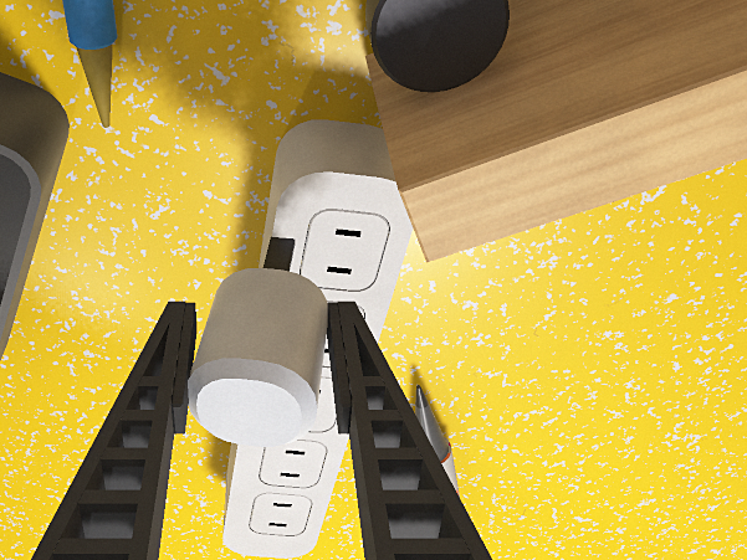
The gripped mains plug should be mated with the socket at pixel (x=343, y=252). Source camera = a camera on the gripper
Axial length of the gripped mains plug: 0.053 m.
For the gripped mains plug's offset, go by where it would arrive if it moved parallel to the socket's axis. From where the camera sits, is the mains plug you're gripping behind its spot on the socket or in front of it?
In front
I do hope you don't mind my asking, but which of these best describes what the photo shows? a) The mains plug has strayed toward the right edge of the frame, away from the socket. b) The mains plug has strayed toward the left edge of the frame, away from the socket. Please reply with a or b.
b
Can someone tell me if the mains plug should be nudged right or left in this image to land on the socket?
It should be nudged right.
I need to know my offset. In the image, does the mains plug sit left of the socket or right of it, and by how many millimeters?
Left of it, 16.2 mm
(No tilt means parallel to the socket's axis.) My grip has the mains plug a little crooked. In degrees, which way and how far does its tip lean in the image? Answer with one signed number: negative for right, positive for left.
-8°
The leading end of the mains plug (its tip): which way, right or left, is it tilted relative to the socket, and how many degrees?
Right, 8°
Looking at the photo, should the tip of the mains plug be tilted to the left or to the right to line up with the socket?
To the left.
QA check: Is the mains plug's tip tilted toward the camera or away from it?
The tip is tilted 2° away from the camera.
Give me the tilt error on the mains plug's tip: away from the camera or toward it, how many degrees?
Away from the camera, 2°
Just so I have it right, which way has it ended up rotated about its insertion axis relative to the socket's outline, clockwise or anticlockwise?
Anticlockwise
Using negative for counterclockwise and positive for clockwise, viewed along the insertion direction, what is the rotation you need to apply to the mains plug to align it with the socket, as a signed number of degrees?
+7°
